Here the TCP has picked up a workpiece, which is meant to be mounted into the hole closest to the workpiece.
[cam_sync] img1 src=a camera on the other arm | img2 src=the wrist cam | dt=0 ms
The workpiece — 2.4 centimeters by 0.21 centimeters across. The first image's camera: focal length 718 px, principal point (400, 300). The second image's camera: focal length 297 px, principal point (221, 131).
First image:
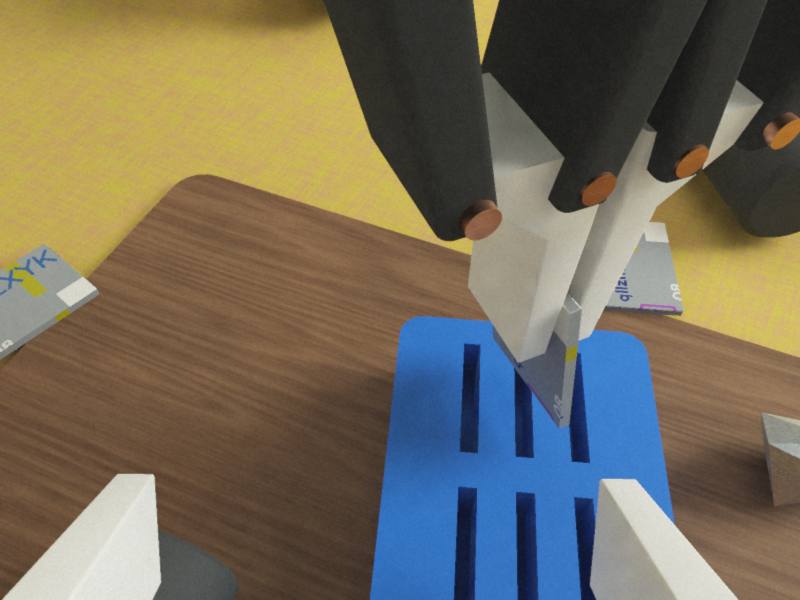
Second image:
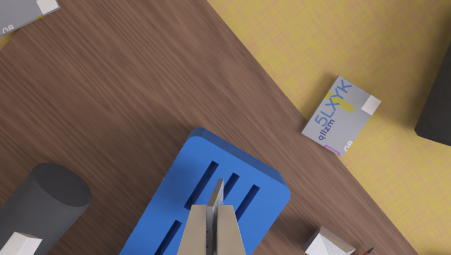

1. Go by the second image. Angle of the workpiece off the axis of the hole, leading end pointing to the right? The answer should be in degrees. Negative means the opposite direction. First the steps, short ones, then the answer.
Leading end at (220, 206)
30 mm back along its center line: (210, 240)
If it were straight, that would be at (219, 249)
The difference has a component of 9.7 px to the left
At about 3.17 px/mm, that's 9.7 / 3.17 = 3.1 mm
Its back end leans asin(3.1 / 30) = 6° that way, so its leading end points to the right
=> 6

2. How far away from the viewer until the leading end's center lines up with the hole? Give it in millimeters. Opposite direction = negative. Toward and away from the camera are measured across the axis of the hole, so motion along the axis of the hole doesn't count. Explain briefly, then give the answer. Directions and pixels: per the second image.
The second image: leading end at (220, 206), hole at (221, 197)
The first image: leading end at (528, 379), hole at (523, 399)
Let g be the gap along the axis, d the offset away from the second image's camera, and s the offset to the right in the second image
s ≈ -0.4 mm
In the second image it looks 3.6 mm out along the axis: 0.41 g + 0.91 d = 3.6
In the first image it looks 4.0 mm out along the axis: 0.55 g - 0.6 d + 0.58 s = 4.0
Solving: g = 8.1 mm, d = 0.3 mm
=> -0.3

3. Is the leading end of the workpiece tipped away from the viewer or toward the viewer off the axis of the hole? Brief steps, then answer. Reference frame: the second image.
If it were straight, the workpiece would be seen about 26° from end-on
It's seen about 21° from end-on
Its back end leans 26 - 21 = 5° toward the viewer, so its leading end points away from the viewer
=> Away

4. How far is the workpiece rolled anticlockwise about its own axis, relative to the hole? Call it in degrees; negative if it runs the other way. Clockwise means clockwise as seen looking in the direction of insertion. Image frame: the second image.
30
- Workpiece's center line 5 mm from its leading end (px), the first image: (529, 363)
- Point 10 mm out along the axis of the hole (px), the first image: (531, 371)
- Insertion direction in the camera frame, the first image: [-0.02, 0.64, 0.77]
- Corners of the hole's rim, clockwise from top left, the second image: (233, 172), (239, 176), (210, 221), (203, 218)
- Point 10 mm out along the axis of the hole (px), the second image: (221, 207)
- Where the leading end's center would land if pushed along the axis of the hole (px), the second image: (220, 198)
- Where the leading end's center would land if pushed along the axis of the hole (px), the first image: (522, 401)
